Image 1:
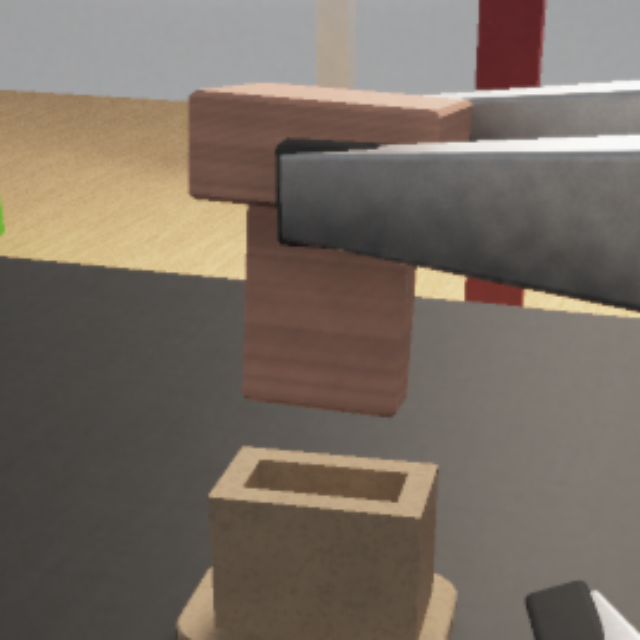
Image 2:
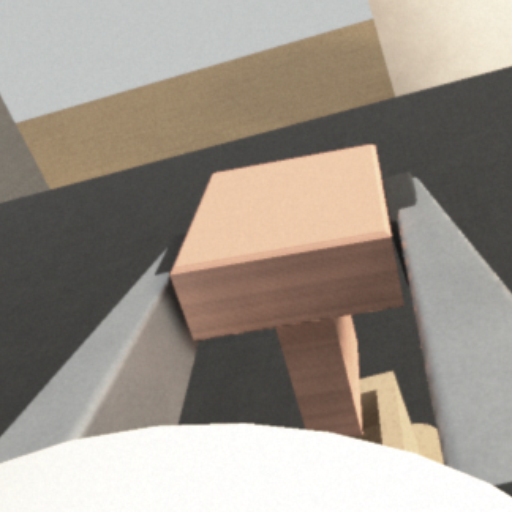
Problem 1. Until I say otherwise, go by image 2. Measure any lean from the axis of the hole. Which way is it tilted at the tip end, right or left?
left

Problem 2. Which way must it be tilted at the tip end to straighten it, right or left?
right

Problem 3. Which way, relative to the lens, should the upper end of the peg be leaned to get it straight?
Away from the lens

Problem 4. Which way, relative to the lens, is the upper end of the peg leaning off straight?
Toward the lens
